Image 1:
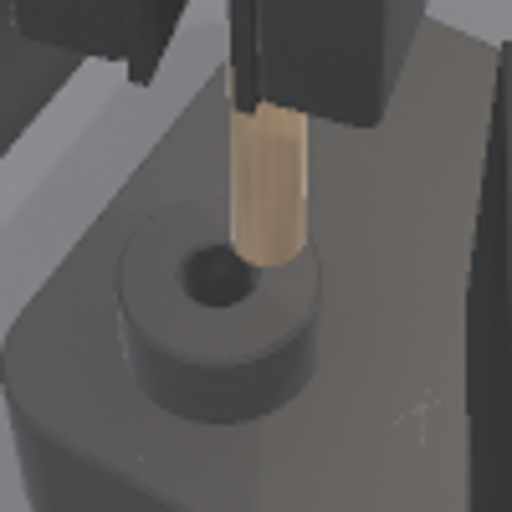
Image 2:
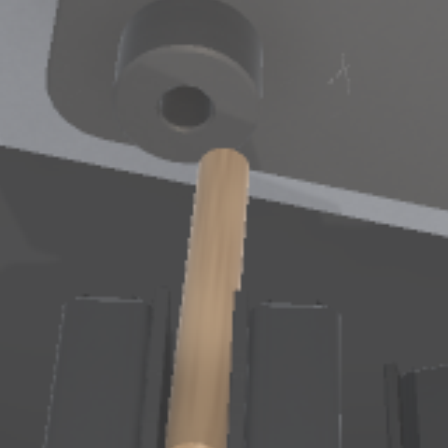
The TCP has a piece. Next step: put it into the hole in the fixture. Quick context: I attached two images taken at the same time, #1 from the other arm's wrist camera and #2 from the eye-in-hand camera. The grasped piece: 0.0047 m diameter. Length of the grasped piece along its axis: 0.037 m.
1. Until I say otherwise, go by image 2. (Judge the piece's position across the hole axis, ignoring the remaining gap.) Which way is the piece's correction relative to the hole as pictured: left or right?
Left

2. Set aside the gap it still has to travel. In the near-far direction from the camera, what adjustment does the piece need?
Move it nearer the camera.

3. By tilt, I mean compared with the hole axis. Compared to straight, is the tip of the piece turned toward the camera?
No

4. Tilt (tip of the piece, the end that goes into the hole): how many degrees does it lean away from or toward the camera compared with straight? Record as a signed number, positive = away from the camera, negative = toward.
5°

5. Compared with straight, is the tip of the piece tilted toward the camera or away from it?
The tip is tilted 5° away from the camera.
